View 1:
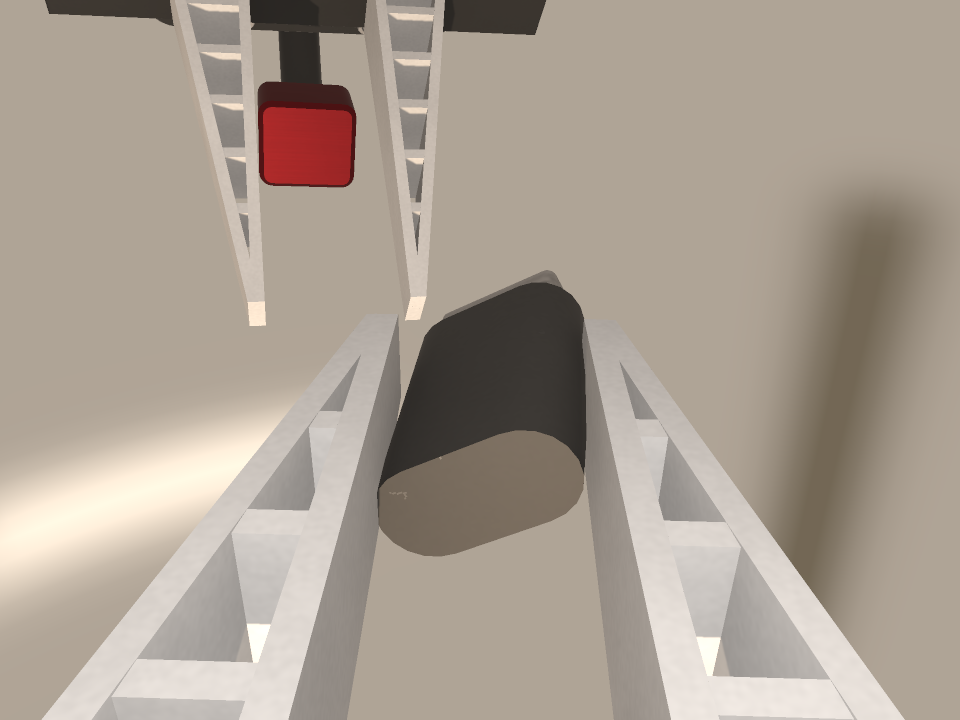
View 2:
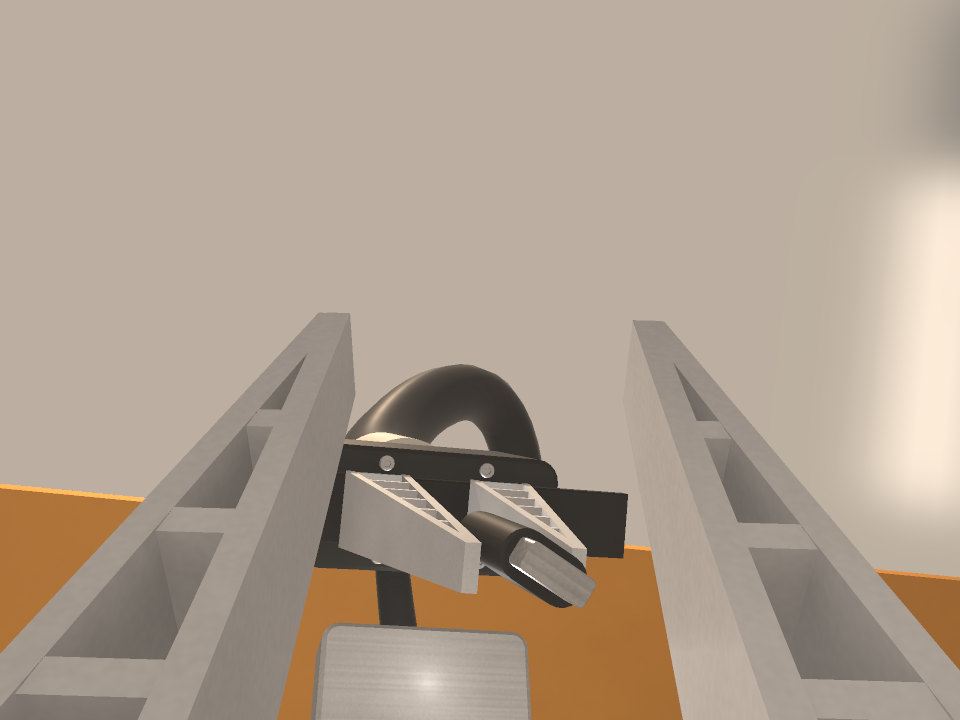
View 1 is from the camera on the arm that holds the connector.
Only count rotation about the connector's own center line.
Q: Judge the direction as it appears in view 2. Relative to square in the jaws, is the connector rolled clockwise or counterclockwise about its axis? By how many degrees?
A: 29 deg clockwise

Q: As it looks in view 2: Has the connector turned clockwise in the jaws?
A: yes

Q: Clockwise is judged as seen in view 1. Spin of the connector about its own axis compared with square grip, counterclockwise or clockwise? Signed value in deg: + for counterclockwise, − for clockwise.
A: 29

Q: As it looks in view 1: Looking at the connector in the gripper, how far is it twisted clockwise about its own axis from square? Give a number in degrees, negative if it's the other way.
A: -29
